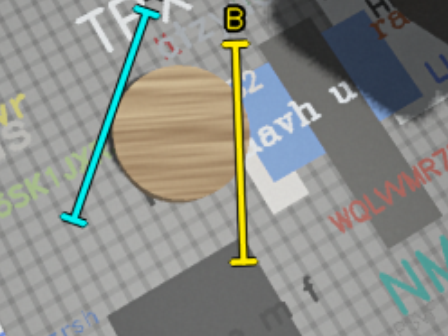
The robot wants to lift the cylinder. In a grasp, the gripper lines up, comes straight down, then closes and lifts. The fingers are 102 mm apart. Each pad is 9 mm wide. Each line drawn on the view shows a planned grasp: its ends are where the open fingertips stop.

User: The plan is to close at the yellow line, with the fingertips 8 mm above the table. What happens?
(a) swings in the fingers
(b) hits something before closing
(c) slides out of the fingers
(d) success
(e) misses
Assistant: c
